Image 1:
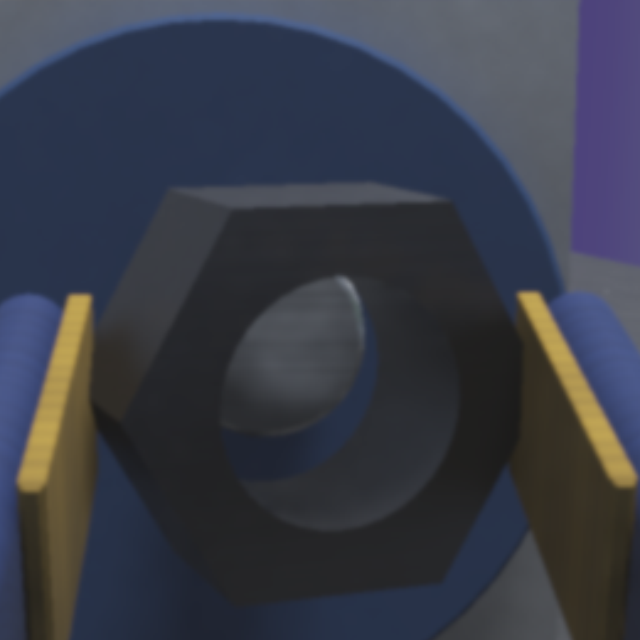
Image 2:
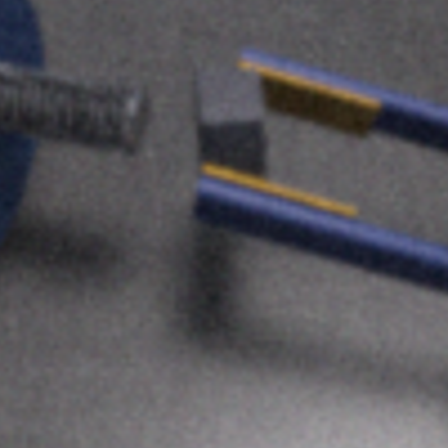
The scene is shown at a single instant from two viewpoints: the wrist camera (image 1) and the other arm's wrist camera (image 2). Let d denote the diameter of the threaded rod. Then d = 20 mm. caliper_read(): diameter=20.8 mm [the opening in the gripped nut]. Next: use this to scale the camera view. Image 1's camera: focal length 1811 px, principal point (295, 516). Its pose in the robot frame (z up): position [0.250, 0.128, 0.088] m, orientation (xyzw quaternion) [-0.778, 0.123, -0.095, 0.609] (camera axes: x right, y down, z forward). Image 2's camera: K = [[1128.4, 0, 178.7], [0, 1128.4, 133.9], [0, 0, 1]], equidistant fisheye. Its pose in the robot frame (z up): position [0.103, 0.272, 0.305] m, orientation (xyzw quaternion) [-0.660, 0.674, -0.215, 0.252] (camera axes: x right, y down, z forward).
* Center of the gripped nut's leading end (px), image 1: (270, 368)
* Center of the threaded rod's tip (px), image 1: (266, 340)
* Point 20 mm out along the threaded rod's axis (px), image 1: (271, 374)
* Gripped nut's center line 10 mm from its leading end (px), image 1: (311, 389)
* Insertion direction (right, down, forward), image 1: [-0.03, -0.24, 0.97]
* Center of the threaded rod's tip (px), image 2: (140, 123)
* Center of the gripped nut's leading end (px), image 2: (198, 134)
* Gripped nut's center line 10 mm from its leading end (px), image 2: (234, 131)
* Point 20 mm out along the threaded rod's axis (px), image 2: (210, 136)
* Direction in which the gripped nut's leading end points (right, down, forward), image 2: [-1.00, 0.06, -0.01]
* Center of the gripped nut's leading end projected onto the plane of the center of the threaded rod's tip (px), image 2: (140, 123)
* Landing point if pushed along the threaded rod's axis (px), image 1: (266, 340)

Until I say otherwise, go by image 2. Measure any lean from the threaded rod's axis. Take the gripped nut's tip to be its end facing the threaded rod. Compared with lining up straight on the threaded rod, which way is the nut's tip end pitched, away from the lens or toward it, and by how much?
Toward the lens, 13°

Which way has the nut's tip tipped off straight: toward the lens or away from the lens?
Toward the lens, by 13°.

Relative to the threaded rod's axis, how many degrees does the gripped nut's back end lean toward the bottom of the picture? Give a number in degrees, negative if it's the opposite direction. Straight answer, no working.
-14

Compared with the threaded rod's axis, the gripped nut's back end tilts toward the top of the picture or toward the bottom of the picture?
Up

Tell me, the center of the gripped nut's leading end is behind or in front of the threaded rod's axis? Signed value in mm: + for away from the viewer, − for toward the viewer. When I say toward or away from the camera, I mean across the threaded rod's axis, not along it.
0.0

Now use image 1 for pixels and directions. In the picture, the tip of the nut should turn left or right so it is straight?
right

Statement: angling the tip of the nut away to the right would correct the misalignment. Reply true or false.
true
